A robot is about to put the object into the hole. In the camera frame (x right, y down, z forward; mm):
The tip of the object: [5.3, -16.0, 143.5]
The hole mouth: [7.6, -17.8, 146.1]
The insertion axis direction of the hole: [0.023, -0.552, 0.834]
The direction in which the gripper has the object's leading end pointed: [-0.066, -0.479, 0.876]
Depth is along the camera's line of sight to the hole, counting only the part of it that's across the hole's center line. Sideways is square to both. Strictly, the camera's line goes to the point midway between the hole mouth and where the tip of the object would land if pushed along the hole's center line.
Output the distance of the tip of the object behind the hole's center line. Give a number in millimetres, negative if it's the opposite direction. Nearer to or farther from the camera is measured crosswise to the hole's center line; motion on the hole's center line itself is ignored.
0.0
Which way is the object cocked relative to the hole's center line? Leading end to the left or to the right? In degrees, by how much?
Left, 5°
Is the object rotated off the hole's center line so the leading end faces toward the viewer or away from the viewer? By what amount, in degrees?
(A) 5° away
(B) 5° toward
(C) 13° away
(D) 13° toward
A
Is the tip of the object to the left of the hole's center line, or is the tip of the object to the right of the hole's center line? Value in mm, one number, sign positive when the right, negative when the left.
-2.2
